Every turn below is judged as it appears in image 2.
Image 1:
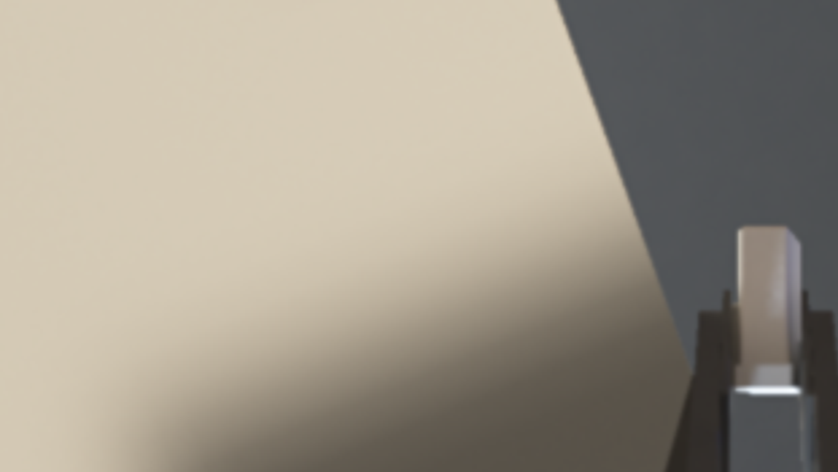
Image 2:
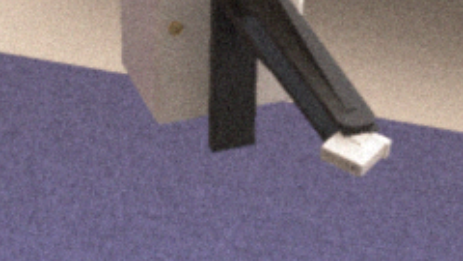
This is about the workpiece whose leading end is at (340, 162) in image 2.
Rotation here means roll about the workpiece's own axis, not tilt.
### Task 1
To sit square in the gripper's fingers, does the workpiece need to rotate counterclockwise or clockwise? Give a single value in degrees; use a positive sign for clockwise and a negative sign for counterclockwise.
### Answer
-7
